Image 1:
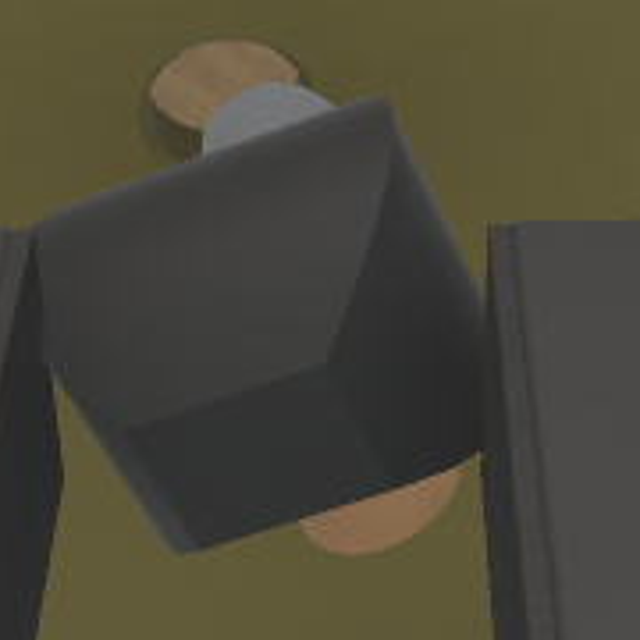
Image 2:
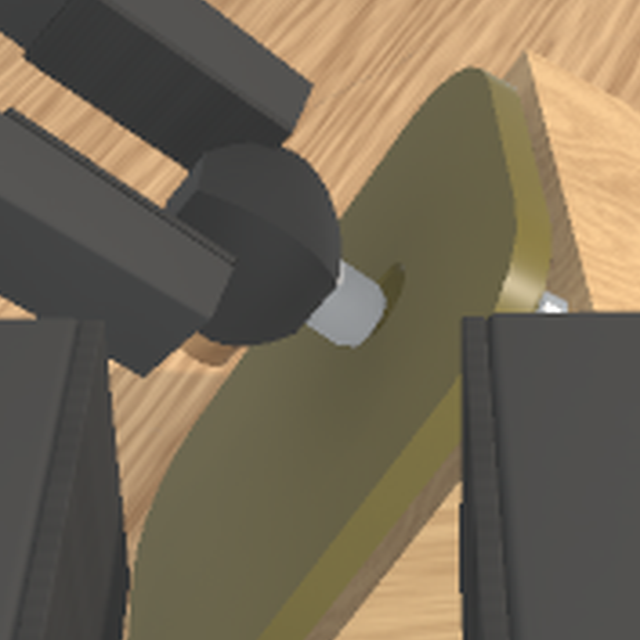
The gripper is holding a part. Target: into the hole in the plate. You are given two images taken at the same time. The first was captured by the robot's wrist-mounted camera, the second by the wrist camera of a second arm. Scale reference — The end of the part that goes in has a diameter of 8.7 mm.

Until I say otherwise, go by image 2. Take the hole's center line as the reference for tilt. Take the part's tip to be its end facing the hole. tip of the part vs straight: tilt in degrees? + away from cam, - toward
-2.8°
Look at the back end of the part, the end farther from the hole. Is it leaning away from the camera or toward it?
Away
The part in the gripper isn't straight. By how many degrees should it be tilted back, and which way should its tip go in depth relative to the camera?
2.8°, tip away from the camera
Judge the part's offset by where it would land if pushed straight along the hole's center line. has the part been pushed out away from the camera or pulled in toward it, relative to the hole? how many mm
pulled in toward the camera, 0.8 mm
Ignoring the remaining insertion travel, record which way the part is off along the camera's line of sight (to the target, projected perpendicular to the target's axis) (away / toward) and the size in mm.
Toward, 0.8 mm
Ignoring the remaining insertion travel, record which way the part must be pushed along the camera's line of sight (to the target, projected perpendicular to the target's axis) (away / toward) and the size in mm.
Away, 0.8 mm
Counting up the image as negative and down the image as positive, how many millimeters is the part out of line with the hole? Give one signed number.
+3.1 mm
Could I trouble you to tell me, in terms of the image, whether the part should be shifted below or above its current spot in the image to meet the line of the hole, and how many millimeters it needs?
Above, 3.1 mm
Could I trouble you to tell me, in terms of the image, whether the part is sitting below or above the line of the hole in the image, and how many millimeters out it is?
Below, 3.1 mm
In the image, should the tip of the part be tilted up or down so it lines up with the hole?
up
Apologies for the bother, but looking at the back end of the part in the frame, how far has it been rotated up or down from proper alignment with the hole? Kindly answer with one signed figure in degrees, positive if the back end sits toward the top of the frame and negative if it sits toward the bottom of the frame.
+7.4°
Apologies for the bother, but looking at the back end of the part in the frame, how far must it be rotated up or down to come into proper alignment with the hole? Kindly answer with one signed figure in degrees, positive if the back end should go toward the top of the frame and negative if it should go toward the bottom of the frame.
-7.4°
